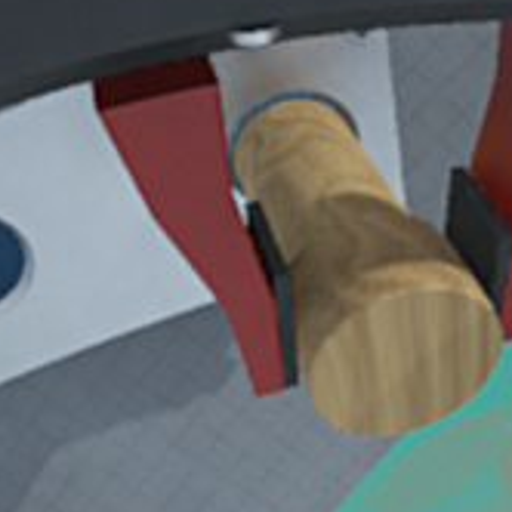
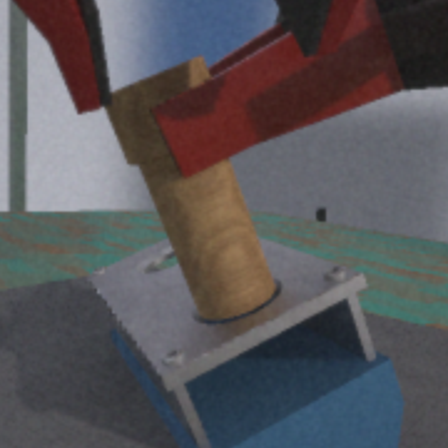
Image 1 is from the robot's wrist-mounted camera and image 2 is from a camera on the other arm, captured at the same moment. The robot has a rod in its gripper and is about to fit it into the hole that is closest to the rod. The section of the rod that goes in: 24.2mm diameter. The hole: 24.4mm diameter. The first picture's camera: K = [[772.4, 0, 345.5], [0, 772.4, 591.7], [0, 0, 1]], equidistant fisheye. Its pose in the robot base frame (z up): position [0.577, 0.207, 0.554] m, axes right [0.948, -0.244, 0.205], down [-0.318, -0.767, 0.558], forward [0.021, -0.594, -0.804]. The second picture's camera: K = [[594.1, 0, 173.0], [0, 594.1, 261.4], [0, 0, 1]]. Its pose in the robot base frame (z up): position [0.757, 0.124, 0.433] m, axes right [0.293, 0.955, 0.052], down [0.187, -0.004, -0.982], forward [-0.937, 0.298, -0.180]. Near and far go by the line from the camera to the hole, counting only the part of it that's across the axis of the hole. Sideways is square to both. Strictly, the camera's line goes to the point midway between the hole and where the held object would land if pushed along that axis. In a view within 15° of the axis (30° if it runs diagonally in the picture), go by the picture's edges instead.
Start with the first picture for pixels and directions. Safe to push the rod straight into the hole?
Yes. It's lined up and straight, so guide it straight in.
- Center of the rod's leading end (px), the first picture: (292, 152)
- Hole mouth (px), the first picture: (292, 151)
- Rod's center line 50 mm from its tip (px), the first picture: (370, 292)
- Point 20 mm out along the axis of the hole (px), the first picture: (319, 198)
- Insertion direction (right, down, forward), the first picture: [-0.29, -0.83, 0.47]
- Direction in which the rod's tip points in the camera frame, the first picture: [-0.29, -0.83, 0.47]
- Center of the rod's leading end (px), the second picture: (236, 298)
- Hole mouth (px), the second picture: (236, 299)
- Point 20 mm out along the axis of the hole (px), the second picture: (213, 239)
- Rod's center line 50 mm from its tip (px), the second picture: (175, 140)
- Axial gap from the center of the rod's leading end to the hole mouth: 0 mm
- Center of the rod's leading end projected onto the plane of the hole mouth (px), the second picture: (236, 299)
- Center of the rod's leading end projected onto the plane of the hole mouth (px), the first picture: (292, 151)
